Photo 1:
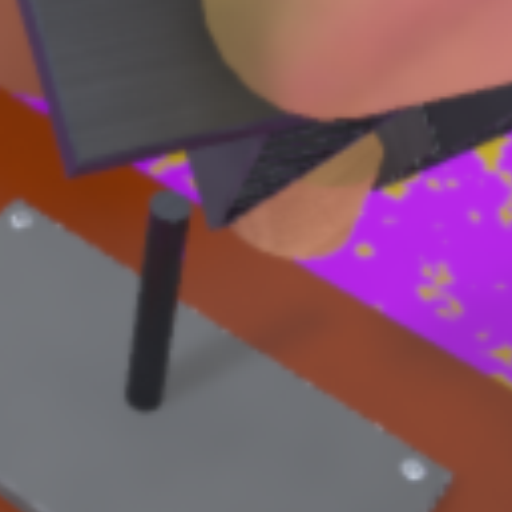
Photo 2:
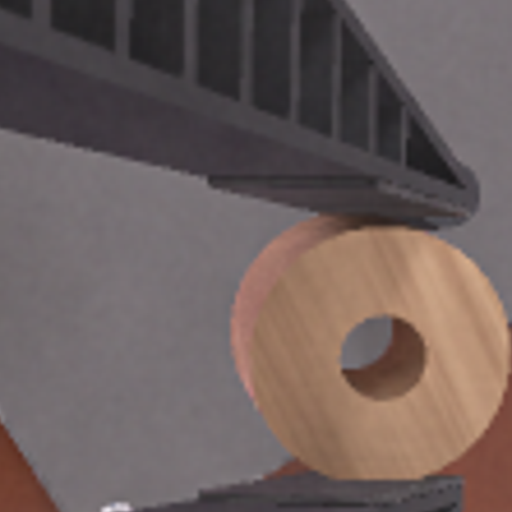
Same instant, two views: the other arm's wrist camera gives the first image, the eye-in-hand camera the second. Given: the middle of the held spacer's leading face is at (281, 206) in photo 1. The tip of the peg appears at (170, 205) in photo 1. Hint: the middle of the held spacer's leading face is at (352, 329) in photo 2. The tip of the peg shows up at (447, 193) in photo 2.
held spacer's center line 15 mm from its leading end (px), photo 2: (381, 355)
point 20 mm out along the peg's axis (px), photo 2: (500, 182)
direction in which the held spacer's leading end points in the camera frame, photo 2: [-0.33, -0.19, 0.92]
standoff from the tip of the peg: 6.6 mm
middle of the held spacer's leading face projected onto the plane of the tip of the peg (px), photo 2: (340, 328)
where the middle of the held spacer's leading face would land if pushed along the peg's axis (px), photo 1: (276, 233)
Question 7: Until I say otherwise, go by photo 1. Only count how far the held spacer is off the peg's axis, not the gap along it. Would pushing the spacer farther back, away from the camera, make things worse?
No
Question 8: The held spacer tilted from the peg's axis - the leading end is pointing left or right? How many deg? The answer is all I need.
left, 7°
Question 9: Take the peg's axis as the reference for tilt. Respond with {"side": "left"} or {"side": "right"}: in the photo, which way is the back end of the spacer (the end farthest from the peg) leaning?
{"side": "right"}
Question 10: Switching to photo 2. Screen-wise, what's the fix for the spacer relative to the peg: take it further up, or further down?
Take it further up on the screen.
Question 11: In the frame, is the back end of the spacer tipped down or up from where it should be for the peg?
down
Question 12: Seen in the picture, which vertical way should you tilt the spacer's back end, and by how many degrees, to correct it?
Up, 8°
